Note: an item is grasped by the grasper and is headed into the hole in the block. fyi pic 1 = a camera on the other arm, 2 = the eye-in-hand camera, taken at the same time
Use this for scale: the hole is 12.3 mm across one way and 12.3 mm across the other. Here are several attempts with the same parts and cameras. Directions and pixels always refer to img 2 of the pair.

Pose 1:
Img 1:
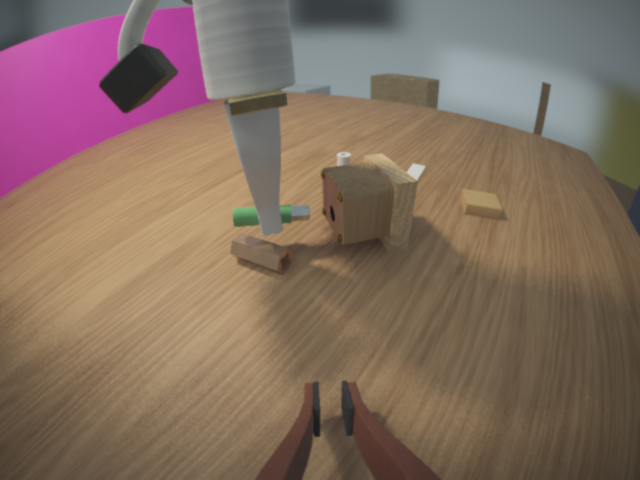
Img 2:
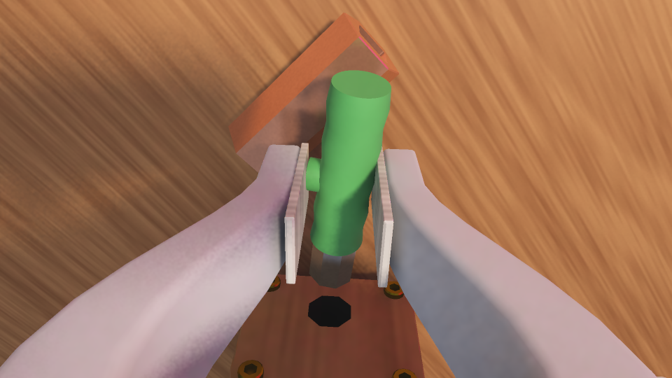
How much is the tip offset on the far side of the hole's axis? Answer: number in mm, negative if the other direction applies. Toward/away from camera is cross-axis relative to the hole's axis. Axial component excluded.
-4.5

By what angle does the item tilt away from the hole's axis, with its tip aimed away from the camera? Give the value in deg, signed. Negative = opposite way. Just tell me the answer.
6

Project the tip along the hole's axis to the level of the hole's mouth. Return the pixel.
(327, 322)

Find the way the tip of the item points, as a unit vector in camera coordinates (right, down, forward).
[-0.12, 0.80, 0.59]

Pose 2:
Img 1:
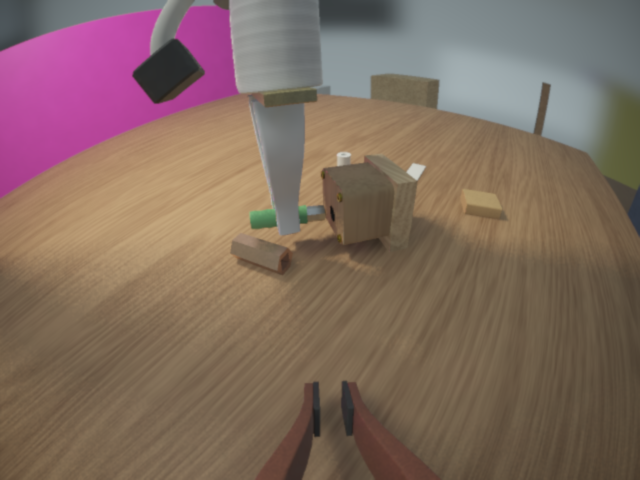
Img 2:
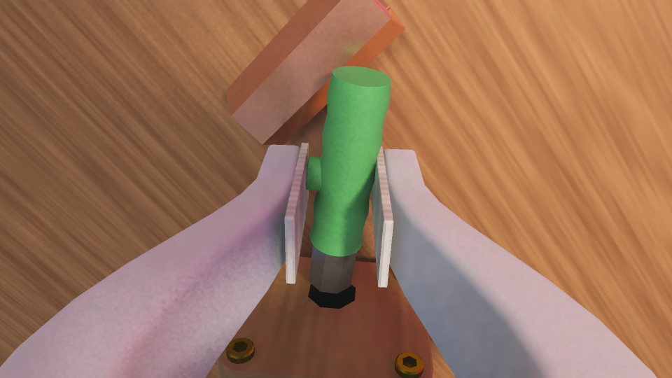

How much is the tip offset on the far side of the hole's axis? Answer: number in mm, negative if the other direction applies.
-2.5

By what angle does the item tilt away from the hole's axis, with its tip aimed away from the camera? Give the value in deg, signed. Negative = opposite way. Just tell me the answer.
2

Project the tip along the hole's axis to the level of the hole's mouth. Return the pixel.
(329, 298)

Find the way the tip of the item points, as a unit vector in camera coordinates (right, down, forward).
[-0.13, 0.86, 0.50]

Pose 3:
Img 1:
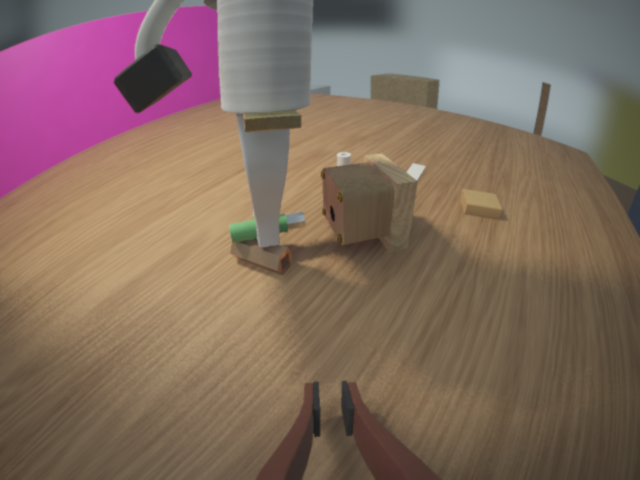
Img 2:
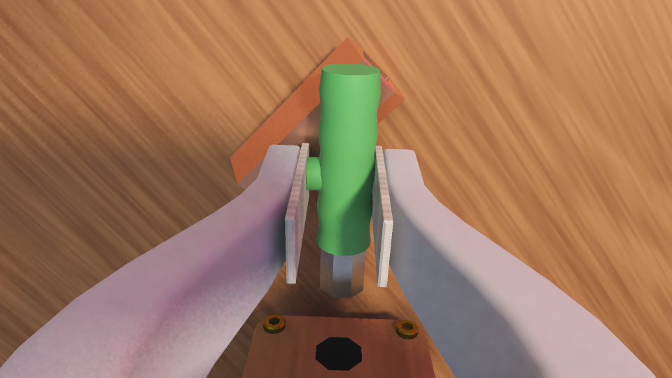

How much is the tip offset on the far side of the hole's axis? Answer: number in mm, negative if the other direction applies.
0.4

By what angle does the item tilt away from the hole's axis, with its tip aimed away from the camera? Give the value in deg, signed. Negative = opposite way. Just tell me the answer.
0

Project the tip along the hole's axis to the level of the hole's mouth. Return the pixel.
(338, 352)

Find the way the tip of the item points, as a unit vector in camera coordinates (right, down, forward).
[-0.03, 0.91, 0.41]

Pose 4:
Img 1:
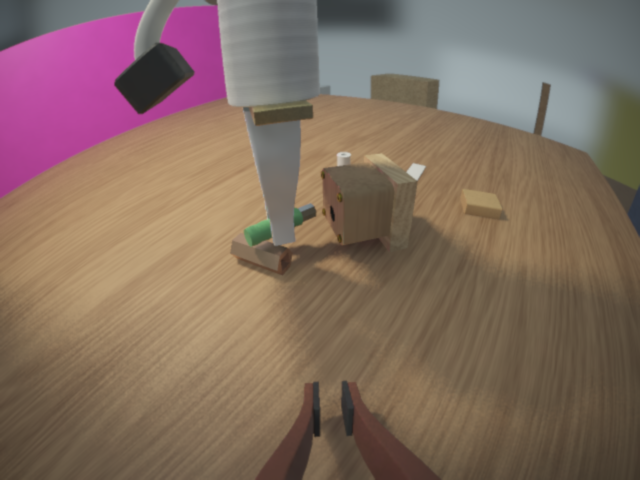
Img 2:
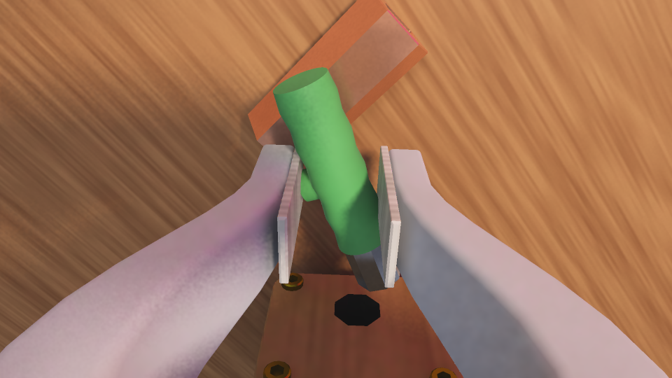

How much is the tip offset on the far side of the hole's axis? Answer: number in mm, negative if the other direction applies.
-2.4

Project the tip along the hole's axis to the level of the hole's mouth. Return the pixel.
(376, 317)

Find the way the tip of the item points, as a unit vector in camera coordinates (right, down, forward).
[0.35, 0.83, 0.44]
